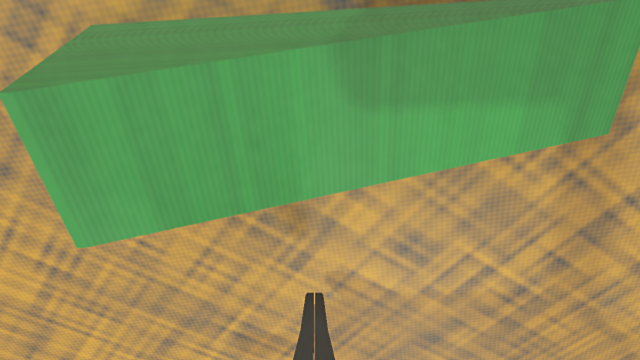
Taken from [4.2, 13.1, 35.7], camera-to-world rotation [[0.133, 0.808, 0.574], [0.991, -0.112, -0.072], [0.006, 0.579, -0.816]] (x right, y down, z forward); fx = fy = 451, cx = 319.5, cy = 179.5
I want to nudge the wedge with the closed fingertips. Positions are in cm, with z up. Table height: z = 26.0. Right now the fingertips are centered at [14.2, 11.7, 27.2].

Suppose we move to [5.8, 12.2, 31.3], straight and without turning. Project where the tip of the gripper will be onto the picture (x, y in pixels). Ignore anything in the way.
[246, 64]

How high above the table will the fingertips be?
5.3 cm

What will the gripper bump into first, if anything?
Nothing

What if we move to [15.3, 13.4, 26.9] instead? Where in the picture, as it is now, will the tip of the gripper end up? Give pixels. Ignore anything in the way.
[376, 307]

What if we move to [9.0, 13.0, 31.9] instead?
[360, 310]

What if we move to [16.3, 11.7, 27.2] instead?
[323, 342]

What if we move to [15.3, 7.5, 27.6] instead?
[180, 344]
